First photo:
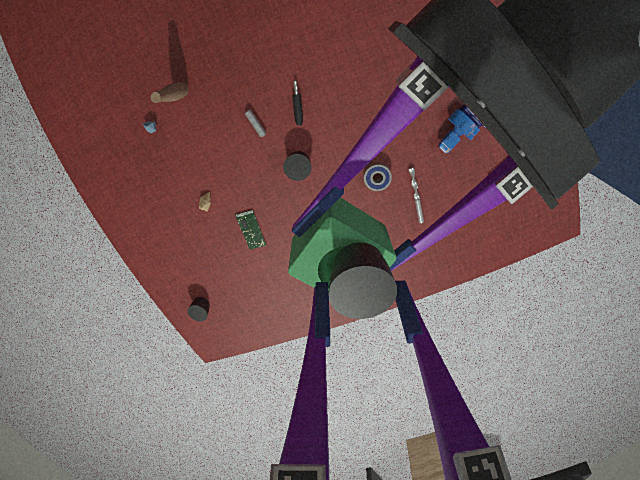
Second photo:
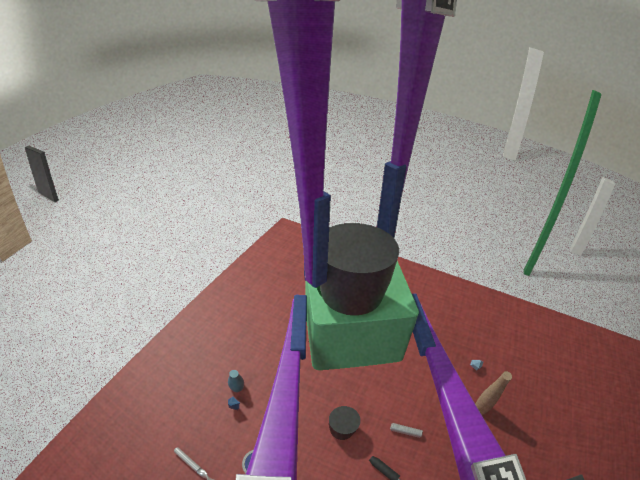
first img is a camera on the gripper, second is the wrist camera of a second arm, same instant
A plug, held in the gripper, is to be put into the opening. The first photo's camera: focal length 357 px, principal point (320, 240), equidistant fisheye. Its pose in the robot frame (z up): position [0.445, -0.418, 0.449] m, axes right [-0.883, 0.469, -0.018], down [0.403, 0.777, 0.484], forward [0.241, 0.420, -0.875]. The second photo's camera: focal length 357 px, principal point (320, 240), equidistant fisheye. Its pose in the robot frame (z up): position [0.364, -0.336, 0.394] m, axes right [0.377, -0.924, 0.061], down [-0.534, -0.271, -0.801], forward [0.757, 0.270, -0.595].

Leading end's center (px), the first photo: (358, 263)
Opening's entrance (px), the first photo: (346, 270)
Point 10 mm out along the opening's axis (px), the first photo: (347, 280)
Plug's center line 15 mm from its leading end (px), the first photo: (361, 279)
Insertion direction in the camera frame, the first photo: [-0.01, -0.51, 0.86]
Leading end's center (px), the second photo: (352, 293)
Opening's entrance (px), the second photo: (350, 284)
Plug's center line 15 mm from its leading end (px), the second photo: (355, 268)
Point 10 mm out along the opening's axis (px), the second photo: (352, 268)
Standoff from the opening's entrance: 3.9 mm
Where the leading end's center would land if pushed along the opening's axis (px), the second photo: (351, 298)
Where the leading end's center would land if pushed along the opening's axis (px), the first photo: (358, 259)

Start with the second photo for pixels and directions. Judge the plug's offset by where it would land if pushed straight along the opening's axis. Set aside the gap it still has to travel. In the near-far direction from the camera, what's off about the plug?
It's too near the camera.

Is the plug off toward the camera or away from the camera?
toward the camera

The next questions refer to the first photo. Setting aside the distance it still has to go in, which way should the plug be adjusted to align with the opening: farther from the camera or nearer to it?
Farther

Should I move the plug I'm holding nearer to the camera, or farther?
I should move it farther.
